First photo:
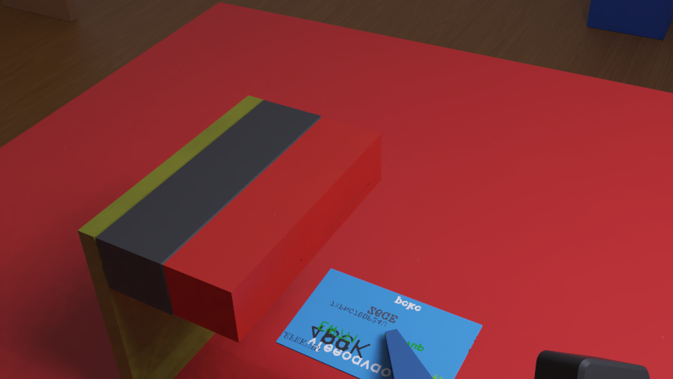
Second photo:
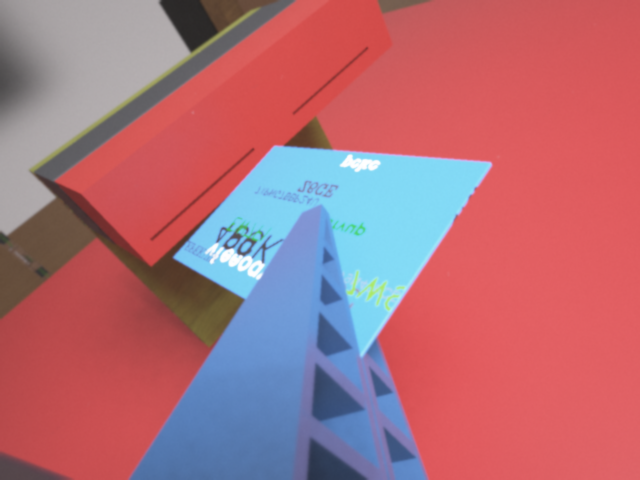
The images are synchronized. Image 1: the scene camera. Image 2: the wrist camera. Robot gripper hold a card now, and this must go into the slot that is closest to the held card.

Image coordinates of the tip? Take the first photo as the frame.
(304, 303)

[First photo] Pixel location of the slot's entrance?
(274, 290)

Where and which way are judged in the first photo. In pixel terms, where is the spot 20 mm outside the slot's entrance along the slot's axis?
(307, 303)

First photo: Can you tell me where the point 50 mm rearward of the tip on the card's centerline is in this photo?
(391, 339)

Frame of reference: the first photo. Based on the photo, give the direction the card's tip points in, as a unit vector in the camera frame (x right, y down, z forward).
[-0.87, -0.28, 0.41]

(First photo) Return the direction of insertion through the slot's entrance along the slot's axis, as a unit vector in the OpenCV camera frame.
[-0.87, -0.28, 0.41]

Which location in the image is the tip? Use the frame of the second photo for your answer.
(227, 199)

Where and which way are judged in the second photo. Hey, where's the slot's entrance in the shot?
(205, 191)

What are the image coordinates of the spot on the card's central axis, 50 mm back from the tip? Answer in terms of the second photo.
(319, 224)

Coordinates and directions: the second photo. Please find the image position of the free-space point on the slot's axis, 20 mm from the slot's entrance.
(231, 198)

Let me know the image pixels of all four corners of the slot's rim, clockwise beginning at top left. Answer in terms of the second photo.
(152, 236), (251, 149), (253, 151), (154, 239)

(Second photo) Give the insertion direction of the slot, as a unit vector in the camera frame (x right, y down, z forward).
[-0.65, -0.19, 0.74]

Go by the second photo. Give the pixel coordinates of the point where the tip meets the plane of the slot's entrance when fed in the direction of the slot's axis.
(202, 193)

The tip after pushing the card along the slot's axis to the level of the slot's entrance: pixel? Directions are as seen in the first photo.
(273, 291)

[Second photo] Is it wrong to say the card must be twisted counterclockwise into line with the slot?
Yes

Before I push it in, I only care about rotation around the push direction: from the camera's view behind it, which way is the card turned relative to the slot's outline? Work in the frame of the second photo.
Counterclockwise

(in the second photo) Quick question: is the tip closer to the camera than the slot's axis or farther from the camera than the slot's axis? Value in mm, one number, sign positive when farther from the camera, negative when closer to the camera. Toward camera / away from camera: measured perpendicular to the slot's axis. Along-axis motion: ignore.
-1.1

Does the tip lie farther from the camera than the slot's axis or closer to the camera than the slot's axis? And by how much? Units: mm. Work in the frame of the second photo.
Closer, 1.1 mm
